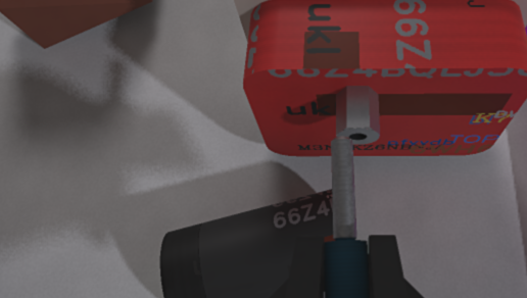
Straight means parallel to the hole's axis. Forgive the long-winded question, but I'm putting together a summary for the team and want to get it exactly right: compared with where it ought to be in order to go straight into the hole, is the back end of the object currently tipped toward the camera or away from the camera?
Away
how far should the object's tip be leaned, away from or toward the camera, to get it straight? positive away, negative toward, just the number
+6°
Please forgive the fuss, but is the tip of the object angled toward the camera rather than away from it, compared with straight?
Yes
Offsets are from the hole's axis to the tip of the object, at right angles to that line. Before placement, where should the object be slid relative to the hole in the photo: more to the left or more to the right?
It should be slid more to the right.
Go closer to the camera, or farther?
Farther.
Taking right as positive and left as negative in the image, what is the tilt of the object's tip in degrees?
-2°
